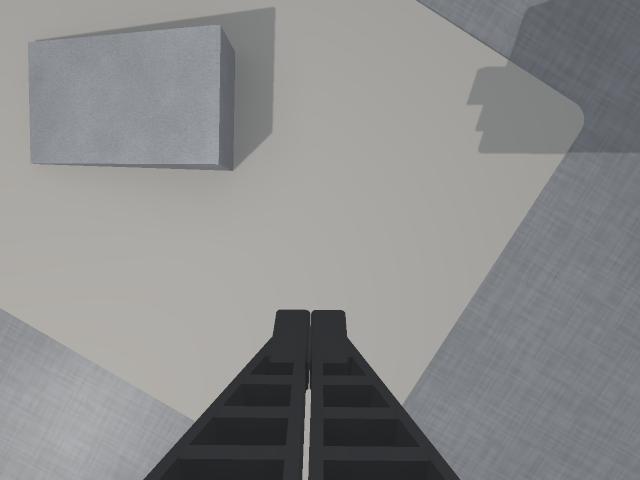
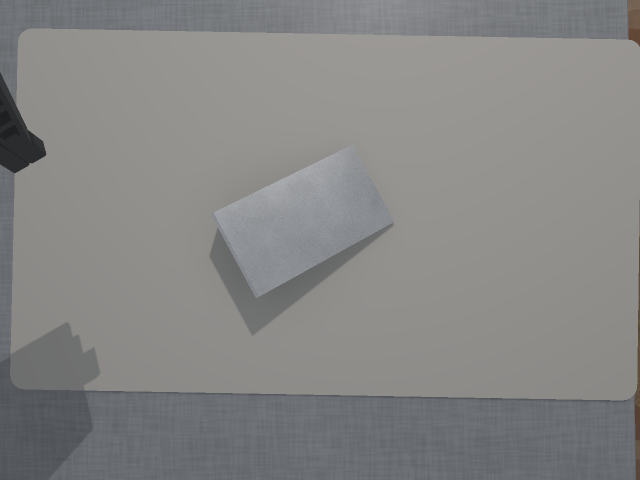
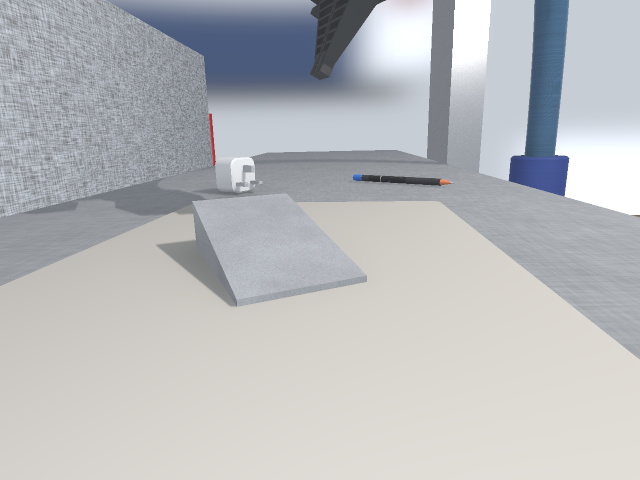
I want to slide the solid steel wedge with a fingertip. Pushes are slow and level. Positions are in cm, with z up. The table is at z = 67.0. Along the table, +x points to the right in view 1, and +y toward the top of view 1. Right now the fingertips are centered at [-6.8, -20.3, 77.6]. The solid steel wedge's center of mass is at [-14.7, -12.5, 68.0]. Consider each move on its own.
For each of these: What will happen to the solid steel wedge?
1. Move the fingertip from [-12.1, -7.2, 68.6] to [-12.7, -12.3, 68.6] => It slides, and turns clockwise by about 25° (seen from above).
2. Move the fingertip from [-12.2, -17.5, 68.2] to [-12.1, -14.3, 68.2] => It slides, and turns counterclockwise by about 10° (seen from above).
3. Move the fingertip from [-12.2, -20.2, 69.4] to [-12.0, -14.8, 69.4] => It slides, and turns counterclockwise by about 10° (seen from above).
